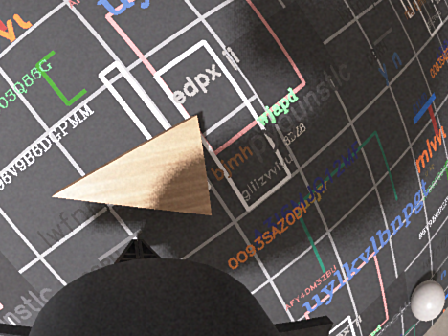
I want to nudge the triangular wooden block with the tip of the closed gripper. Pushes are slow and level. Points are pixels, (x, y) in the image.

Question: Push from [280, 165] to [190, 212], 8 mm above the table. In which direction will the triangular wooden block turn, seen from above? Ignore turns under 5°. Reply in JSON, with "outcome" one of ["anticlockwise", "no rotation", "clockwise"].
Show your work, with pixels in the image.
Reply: In the image, it goes mostly left.
The center of mass is at [153, 174].
The push's line passes below the center of mass.
Pushing left, below the center of mass, turns it clockwise.
Answer: {"outcome": "clockwise"}
